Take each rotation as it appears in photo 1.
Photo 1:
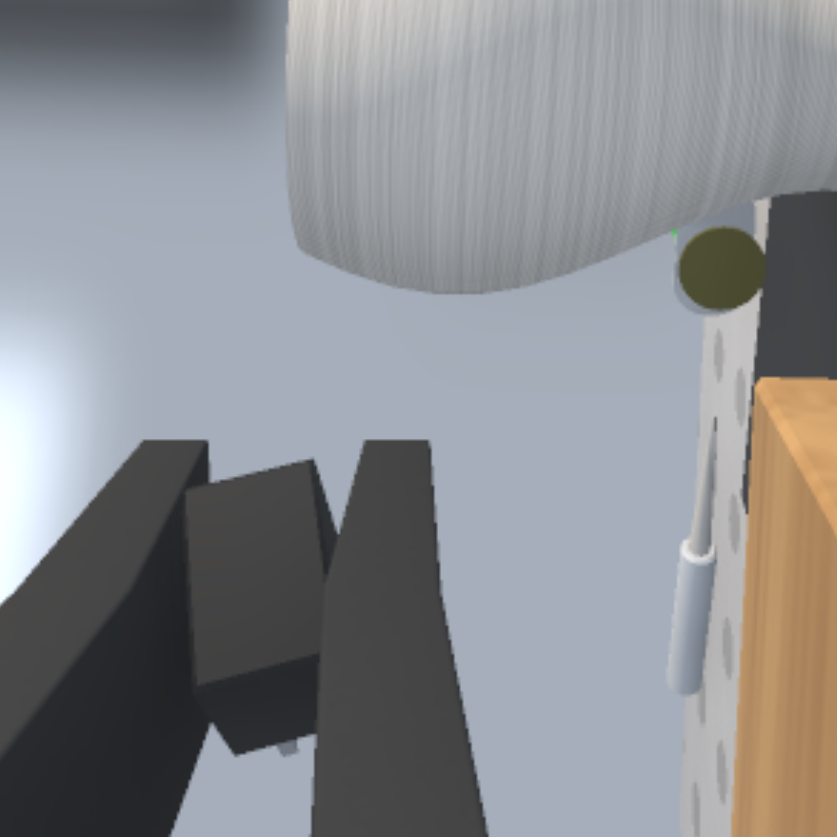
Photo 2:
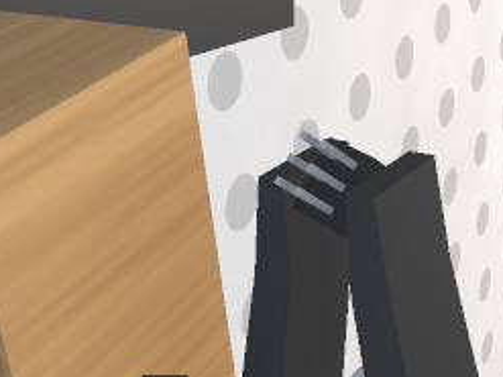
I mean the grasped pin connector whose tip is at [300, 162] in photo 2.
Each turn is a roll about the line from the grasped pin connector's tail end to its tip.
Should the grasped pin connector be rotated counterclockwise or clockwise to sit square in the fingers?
clockwise
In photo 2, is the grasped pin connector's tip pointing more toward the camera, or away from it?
toward
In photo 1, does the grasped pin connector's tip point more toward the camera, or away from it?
away
